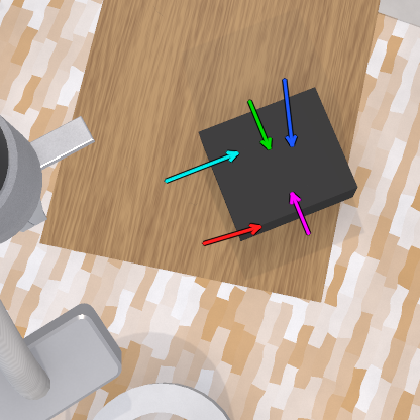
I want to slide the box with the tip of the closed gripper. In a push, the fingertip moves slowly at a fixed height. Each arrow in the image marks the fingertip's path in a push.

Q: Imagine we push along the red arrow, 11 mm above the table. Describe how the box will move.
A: It slides, and turns counterclockwise by about 20° (seen from above).
